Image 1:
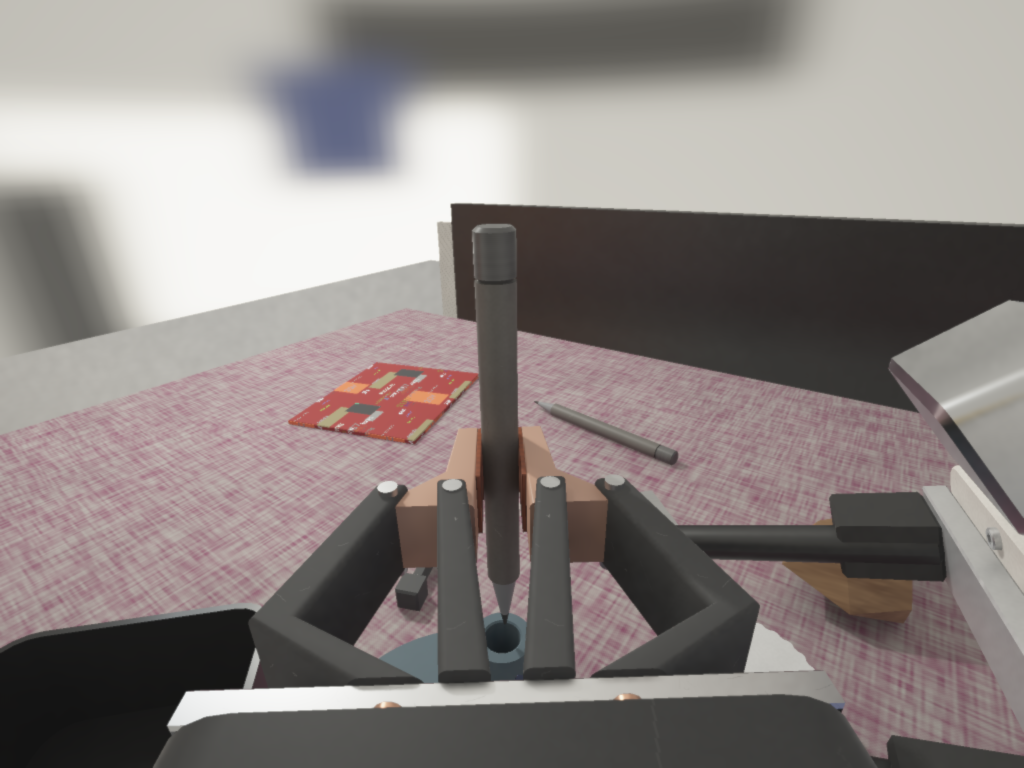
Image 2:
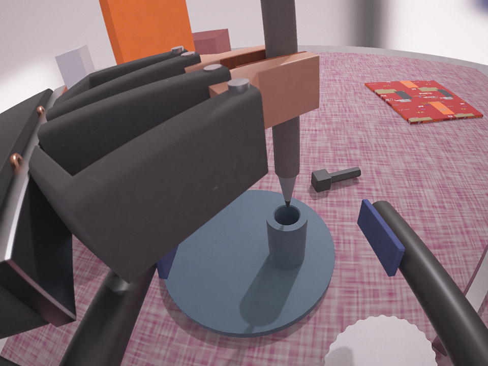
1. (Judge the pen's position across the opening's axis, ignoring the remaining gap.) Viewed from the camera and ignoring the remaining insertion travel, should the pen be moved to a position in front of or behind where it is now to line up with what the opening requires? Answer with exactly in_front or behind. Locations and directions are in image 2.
behind
